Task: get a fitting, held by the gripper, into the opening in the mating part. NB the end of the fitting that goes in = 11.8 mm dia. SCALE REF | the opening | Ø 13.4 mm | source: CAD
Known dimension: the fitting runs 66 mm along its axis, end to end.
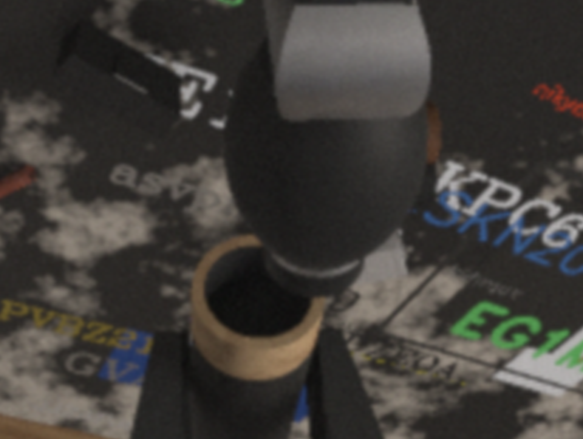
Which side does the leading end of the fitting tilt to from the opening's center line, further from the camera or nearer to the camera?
Nearer
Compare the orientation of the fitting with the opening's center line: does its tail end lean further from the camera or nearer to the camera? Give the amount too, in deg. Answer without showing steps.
Further, 3°
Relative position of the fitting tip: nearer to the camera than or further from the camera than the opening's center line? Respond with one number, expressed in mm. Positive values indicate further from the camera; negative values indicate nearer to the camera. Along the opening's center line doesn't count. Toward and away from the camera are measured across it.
+1.6
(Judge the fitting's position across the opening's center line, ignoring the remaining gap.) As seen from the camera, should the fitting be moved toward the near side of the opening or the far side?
near
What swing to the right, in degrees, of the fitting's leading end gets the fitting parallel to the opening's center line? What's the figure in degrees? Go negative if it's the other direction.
-4
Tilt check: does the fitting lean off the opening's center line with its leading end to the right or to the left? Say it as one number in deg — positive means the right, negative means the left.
+4
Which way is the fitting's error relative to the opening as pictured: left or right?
Right
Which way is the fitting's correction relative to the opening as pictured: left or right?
Left
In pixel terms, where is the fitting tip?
[314, 258]
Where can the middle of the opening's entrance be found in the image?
[258, 290]
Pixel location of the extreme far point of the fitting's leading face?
[319, 221]
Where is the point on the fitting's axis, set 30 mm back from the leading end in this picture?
[332, 62]
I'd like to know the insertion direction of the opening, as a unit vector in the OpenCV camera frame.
[0.00, 0.44, 0.90]
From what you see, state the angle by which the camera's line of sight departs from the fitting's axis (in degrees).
37°
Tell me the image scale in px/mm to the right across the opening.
8.3
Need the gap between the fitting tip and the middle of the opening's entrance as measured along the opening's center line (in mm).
6.4 mm
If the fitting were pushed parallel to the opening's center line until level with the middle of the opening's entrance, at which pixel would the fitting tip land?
[307, 287]
